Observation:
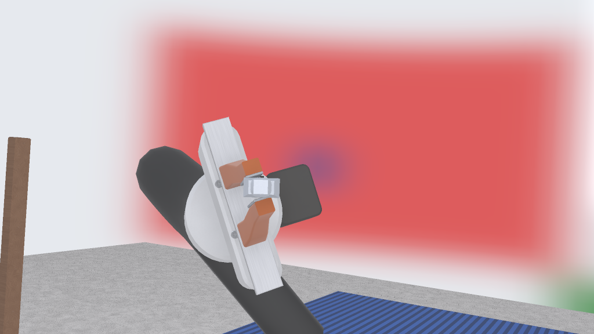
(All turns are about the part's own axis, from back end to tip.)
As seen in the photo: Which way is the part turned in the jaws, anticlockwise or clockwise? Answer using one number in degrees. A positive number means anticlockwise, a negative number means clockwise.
-20

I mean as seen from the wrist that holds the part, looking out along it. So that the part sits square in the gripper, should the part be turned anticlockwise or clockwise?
Clockwise

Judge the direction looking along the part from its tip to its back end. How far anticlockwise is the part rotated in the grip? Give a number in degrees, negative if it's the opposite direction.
-20

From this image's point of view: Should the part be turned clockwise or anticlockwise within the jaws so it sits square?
Anticlockwise
